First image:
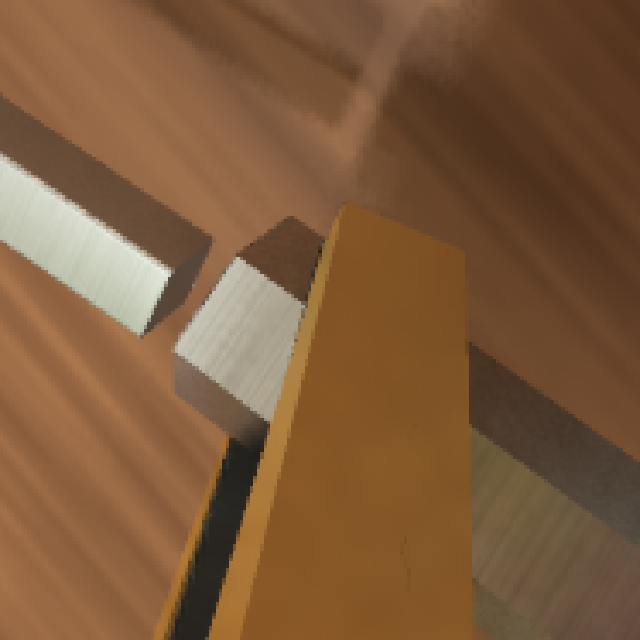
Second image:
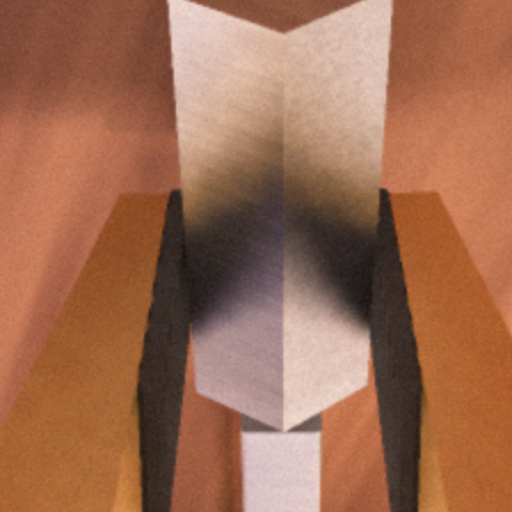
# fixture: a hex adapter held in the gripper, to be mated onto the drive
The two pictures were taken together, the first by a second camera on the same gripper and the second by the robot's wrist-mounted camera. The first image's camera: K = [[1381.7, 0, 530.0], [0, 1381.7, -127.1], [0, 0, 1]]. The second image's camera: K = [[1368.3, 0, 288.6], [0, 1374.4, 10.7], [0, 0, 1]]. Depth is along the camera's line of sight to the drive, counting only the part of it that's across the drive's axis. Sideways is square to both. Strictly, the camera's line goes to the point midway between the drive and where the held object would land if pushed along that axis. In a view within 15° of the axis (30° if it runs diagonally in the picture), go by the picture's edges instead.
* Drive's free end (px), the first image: (178, 287)
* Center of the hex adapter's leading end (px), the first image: (230, 300)
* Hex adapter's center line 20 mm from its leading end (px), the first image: (448, 461)
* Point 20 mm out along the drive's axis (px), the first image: (402, 440)
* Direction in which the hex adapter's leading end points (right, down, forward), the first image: [-0.83, -0.50, 0.25]
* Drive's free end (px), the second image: (280, 398)
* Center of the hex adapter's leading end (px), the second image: (279, 349)
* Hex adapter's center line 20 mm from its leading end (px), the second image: (279, 175)
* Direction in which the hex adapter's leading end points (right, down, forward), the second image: [0.00, 0.76, 0.65]
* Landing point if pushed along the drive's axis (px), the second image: (279, 378)
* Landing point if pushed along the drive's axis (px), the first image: (193, 274)
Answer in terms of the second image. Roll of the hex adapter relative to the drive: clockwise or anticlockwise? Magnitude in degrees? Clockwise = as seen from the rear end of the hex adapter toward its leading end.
28° clockwise
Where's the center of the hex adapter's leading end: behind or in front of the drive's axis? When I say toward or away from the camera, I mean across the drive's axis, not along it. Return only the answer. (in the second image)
Behind
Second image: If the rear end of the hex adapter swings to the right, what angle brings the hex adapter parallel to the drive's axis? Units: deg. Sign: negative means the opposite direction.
0
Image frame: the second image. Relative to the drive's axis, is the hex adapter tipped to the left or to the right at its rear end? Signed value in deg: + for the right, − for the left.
0
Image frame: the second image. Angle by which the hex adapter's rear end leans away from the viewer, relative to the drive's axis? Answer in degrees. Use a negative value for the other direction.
-4
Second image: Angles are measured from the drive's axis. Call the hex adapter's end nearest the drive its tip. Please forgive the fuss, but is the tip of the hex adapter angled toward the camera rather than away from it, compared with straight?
No
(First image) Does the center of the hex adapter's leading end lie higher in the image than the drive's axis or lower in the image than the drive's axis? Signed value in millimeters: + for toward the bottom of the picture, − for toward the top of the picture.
-1
